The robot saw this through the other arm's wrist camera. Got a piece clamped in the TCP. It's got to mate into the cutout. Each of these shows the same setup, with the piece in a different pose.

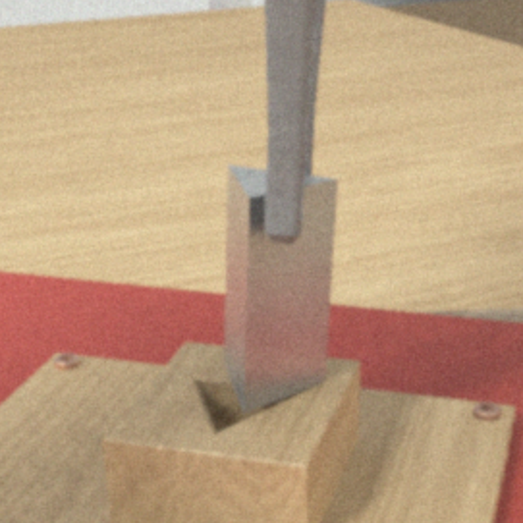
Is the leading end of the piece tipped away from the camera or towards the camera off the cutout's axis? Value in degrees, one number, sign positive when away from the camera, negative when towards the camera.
-1
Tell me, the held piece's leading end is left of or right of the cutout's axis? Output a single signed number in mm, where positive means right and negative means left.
+4.7
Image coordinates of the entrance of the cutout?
(239, 396)
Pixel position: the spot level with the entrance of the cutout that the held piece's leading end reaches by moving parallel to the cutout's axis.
(264, 390)

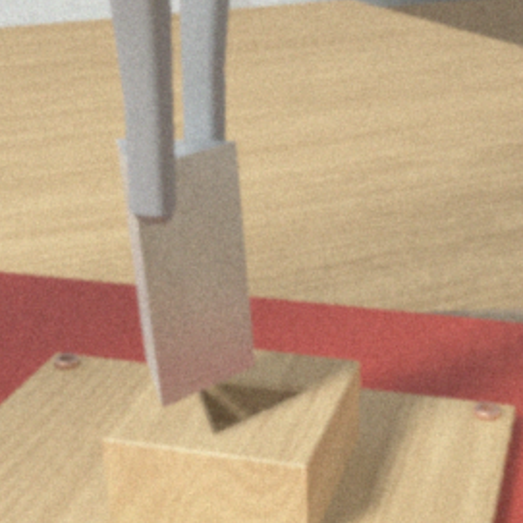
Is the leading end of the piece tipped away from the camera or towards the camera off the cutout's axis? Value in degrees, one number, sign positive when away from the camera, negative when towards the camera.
-1
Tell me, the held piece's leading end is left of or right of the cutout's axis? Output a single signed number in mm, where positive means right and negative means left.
-8.8
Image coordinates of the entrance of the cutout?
(239, 396)
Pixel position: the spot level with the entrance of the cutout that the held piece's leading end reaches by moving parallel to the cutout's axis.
(191, 429)

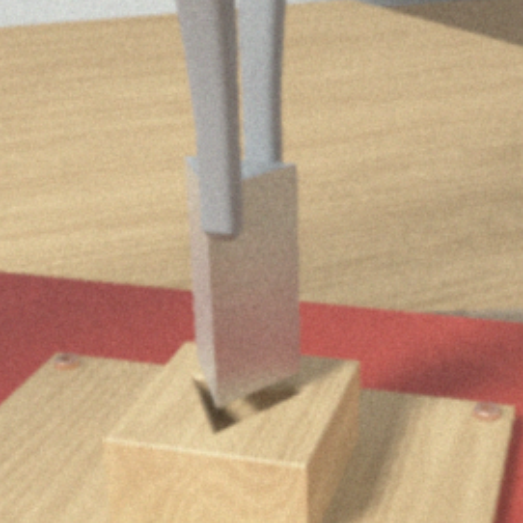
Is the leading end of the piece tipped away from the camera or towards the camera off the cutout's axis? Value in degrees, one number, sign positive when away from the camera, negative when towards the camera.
0
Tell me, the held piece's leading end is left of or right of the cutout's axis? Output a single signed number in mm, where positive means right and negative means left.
0.0
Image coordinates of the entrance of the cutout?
(239, 396)
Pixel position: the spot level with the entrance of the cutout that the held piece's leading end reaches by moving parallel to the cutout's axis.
(239, 396)

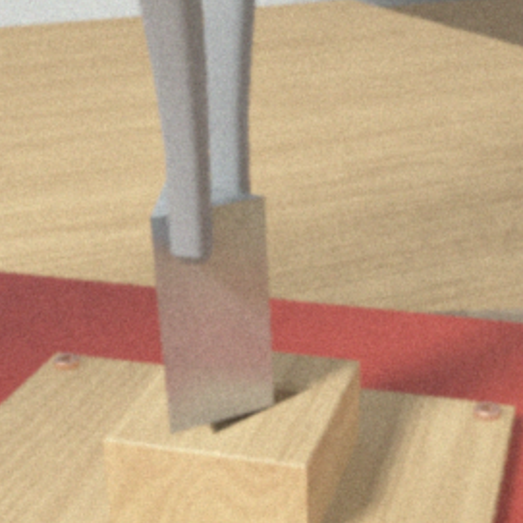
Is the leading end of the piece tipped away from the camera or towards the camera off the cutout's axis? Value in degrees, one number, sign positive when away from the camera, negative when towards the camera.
0
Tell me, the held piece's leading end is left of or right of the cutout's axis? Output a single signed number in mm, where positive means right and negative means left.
-5.6
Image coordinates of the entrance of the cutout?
(239, 396)
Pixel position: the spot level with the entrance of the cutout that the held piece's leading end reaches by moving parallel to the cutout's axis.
(209, 406)

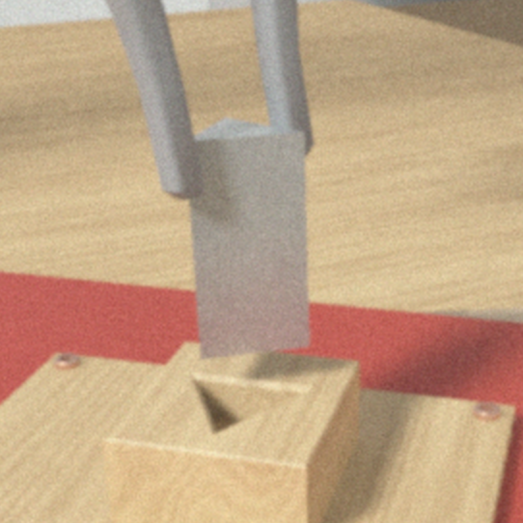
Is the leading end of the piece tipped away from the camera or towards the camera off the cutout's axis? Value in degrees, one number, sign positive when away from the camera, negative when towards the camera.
-3
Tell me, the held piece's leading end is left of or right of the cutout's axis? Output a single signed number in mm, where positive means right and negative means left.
+2.3
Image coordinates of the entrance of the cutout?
(239, 396)
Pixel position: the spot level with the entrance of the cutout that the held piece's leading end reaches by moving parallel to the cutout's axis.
(250, 380)

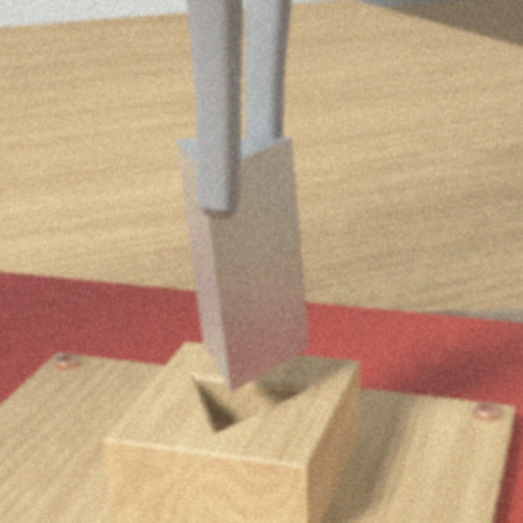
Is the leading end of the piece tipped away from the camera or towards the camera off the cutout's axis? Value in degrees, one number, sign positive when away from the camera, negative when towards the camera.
+2
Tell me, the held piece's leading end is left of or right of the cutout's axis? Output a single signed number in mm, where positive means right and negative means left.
+1.9
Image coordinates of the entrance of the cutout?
(239, 396)
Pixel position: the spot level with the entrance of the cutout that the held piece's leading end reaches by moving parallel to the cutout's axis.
(249, 397)

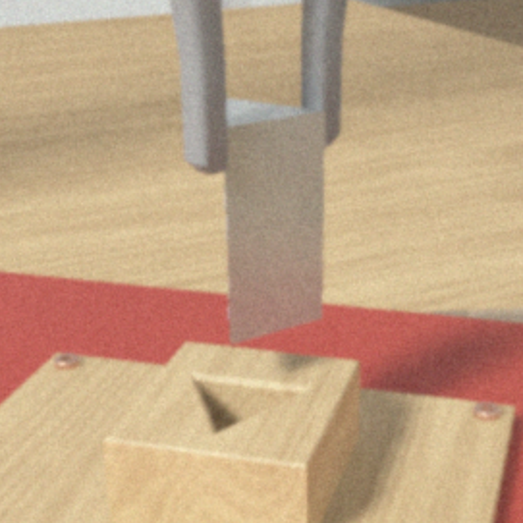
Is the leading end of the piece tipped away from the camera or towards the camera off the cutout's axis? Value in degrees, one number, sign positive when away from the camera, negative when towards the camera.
0
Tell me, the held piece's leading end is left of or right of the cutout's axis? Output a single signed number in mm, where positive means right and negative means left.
+4.5
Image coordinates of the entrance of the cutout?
(239, 396)
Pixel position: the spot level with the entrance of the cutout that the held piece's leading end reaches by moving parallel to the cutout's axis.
(262, 372)

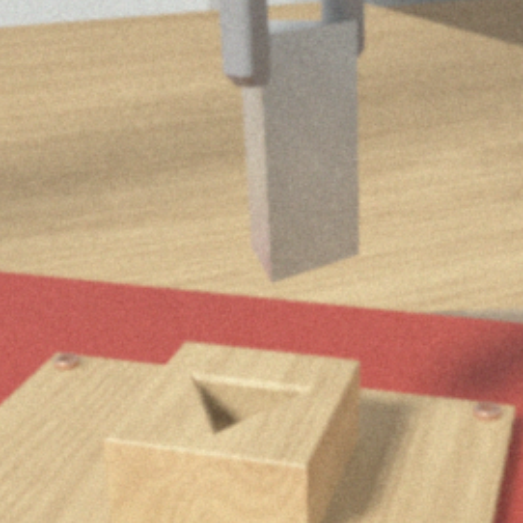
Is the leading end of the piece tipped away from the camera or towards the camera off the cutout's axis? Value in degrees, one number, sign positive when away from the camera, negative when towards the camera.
-2
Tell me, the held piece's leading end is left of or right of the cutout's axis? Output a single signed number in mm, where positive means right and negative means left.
+10.6
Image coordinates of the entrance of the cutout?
(239, 396)
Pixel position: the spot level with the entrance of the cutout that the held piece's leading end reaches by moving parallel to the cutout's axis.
(296, 394)
